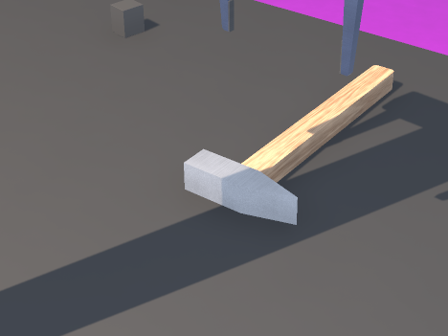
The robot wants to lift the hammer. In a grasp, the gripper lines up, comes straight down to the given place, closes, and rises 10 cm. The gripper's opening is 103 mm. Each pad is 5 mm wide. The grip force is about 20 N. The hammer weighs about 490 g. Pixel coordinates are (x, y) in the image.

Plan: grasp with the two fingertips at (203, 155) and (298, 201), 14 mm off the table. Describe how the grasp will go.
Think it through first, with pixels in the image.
Way in: clear.
The fingers overlap it by 12 mm from their tips.
Width at the pads: 26 mm
Once gripped, the pads press on it head-on.
Weight: about 490 g
Center of mass: (246, 176), 9 mm horizontally from the middle of where it's gripped
The pads can hold that.
Answer: It's held firmly, and lifts cleanly.
